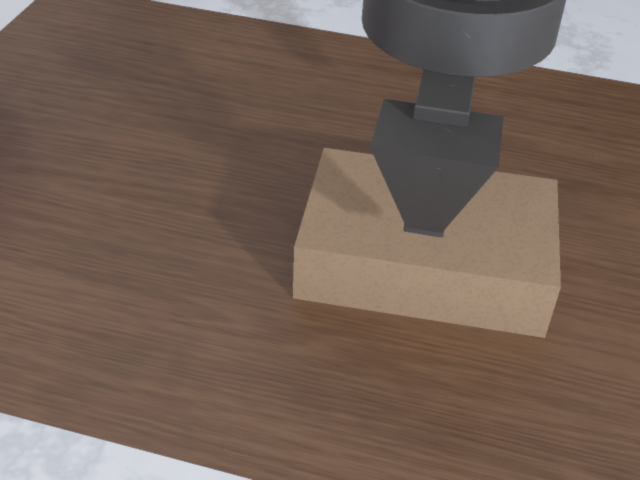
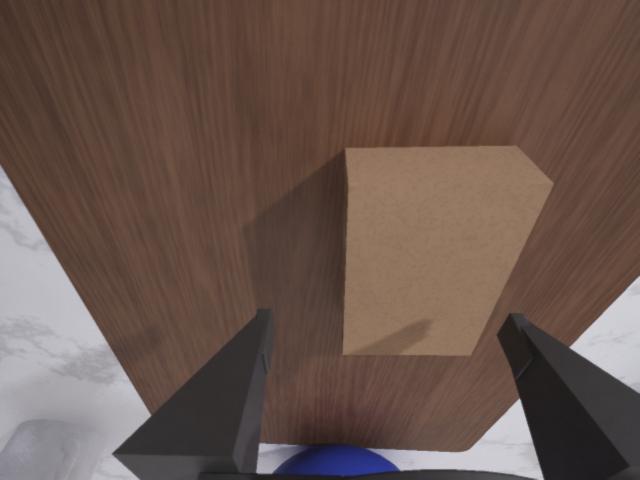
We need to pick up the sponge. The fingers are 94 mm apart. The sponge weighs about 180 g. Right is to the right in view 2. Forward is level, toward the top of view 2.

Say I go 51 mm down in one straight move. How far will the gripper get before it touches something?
About 16 mm
